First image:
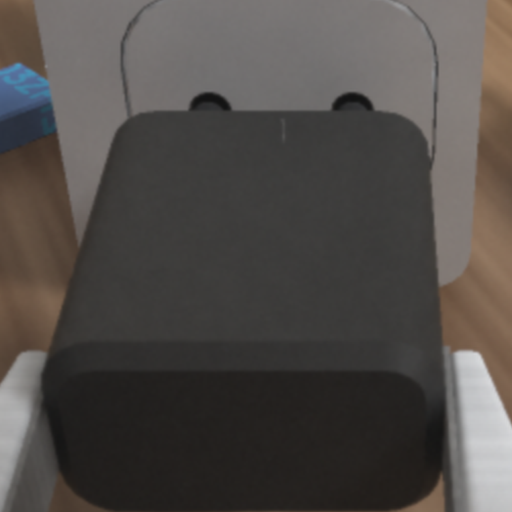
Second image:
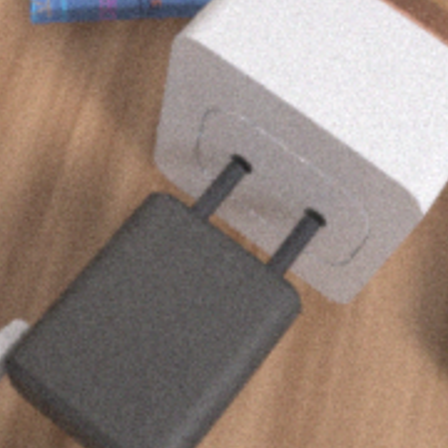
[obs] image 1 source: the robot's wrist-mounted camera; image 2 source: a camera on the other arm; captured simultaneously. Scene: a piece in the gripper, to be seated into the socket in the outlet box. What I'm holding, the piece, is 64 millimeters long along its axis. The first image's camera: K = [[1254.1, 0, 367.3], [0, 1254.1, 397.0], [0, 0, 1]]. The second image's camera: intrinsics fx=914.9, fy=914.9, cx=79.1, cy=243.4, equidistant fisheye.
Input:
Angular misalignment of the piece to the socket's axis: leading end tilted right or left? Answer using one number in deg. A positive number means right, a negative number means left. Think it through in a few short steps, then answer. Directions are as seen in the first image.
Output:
Leading end at (281, 115)
50 mm back along its center line: (255, 353)
If it were straight, that would be at (255, 353)
The difference has a component of 0.2 px left
At about 9.77 px/mm, that's 0.2 / 9.77 = 0.0 mm
Its tail end leans asin(0.0 / 50) = 0° that way
So: 0
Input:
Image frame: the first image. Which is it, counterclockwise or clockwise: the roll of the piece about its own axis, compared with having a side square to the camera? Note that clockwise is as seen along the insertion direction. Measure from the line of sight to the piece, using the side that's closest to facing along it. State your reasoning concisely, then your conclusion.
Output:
Across its leading end, its midline runs from (193, 115) to (368, 115)
Square to the camera, that would run from (193, 104) to (367, 126)
So it's rolled about 8° counterclockwise
So: Counterclockwise
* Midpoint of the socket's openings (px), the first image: (281, 111)
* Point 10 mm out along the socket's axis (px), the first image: (277, 150)
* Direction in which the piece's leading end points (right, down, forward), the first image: [0.00, -0.66, 0.75]
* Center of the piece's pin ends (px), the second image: (274, 194)
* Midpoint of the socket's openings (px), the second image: (278, 190)
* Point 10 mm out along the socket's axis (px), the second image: (250, 224)
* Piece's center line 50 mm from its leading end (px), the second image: (123, 379)
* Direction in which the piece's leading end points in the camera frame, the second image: [0.64, -0.72, 0.29]
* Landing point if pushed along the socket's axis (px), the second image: (278, 189)
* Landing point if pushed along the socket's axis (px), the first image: (281, 109)
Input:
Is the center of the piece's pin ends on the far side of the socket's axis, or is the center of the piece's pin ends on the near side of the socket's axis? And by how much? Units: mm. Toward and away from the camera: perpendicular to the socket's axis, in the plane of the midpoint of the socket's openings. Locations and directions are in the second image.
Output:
Near side, 0.3 mm
